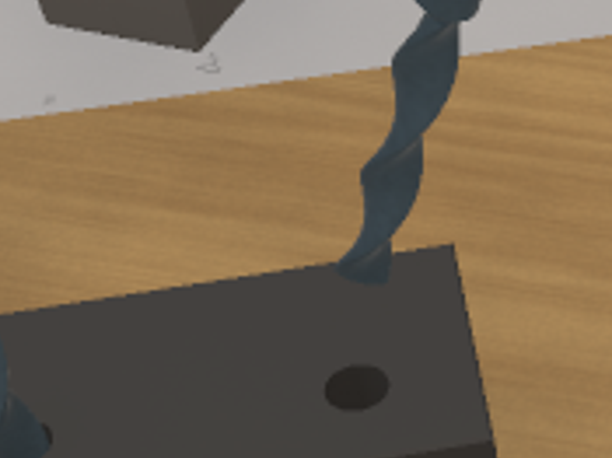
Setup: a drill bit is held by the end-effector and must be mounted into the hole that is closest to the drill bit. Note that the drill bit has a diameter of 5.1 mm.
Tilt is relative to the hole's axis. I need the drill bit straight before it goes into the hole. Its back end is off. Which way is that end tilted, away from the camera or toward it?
Toward the camera.
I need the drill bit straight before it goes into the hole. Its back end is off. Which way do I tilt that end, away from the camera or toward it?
Away from the camera.
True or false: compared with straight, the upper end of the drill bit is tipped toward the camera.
True
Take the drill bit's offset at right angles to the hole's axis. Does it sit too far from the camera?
Yes.
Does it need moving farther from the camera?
No.
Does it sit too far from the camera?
Yes.
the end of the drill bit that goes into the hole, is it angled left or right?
left
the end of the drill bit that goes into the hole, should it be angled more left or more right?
right
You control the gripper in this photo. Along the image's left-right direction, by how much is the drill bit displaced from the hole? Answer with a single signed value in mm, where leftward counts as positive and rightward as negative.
-2.7 mm
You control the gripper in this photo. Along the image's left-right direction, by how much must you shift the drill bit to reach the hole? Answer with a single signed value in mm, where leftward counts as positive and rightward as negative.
+2.7 mm
